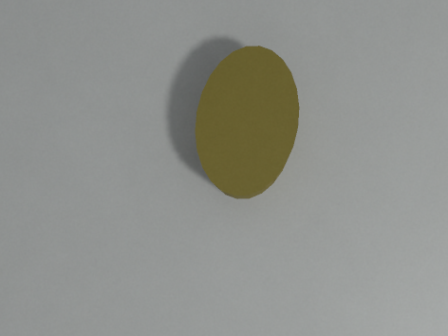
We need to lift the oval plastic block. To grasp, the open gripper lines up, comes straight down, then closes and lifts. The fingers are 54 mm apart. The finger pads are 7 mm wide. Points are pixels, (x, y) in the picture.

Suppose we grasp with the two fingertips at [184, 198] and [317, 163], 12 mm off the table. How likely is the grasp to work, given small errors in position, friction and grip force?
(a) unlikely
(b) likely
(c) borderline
c
